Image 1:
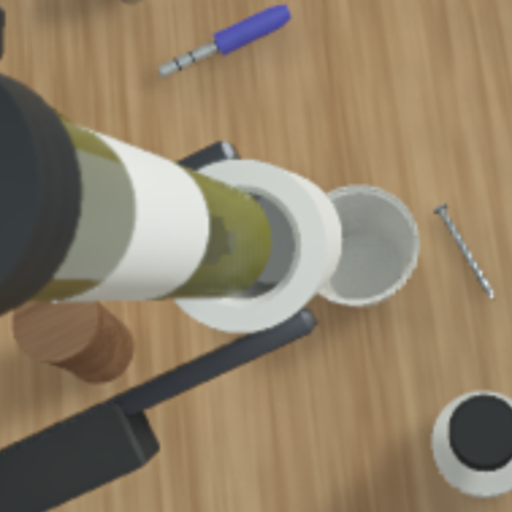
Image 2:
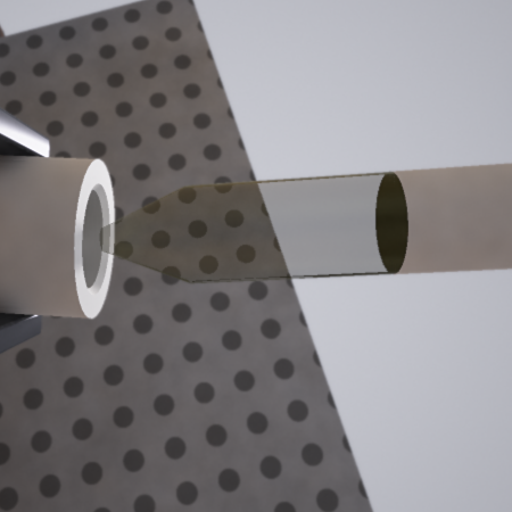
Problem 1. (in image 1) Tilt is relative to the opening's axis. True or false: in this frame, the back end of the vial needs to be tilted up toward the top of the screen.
False
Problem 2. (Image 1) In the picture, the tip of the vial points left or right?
right
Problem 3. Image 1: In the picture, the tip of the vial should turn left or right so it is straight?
left
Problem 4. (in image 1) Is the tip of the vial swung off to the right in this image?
Yes.
